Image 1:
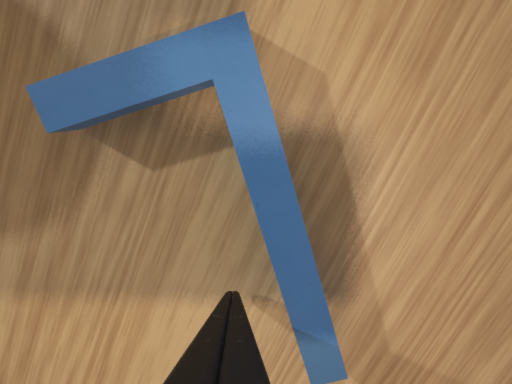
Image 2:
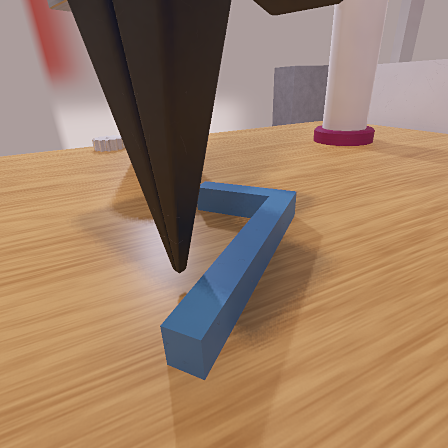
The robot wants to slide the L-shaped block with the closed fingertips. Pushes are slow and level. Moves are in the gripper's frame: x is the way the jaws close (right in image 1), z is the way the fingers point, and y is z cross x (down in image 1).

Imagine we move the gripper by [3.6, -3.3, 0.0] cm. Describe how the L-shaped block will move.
It slides, and turns counterclockwise by about 20° (seen from above).
